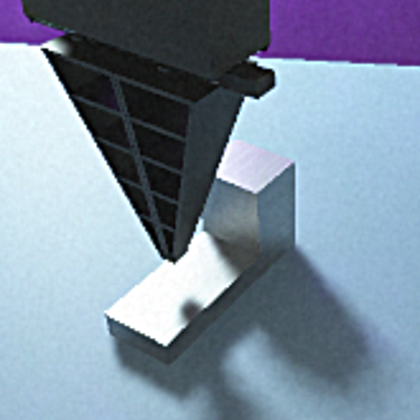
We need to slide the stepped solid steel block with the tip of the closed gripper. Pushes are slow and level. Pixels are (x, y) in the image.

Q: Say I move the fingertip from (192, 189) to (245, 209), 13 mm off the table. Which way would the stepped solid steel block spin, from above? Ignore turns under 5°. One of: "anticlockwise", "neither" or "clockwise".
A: clockwise
